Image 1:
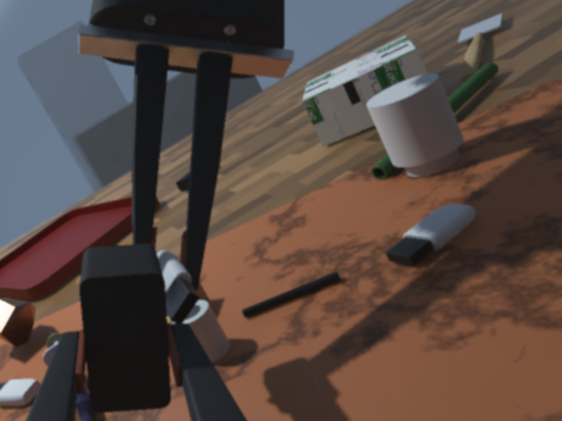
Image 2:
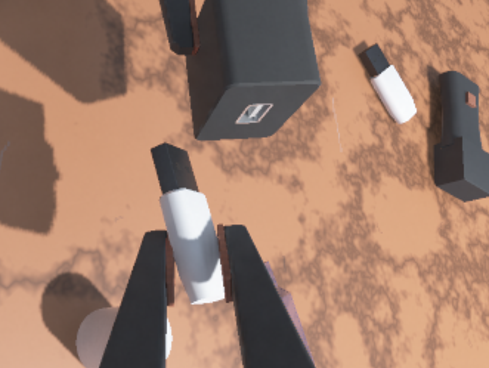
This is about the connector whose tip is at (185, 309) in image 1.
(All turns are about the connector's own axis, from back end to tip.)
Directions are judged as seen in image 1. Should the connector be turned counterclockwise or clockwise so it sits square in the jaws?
Counterclockwise
